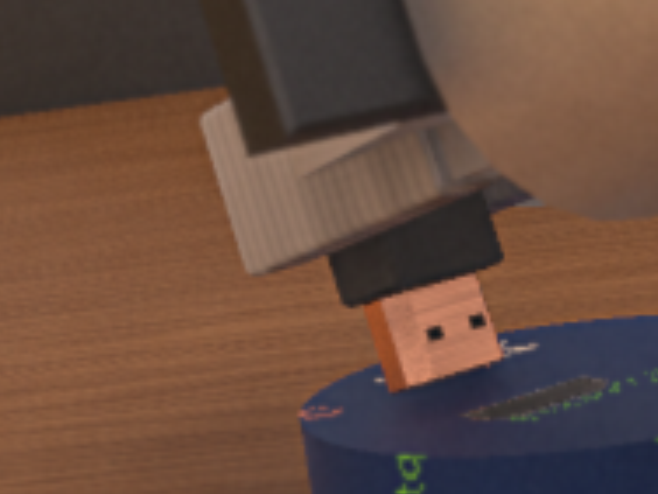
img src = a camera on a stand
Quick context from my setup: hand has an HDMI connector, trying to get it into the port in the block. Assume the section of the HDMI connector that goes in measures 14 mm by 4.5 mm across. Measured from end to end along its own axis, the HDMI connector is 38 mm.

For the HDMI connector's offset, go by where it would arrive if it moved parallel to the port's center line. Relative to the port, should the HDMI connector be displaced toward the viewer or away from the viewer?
Toward the viewer
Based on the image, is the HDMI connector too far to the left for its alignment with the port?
Yes
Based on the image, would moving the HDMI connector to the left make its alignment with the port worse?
Yes
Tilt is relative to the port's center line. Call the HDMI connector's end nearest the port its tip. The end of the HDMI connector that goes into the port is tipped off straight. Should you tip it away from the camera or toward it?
away
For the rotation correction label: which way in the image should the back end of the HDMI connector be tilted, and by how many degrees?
Right, 9°
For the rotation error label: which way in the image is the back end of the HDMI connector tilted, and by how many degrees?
Left, 9°
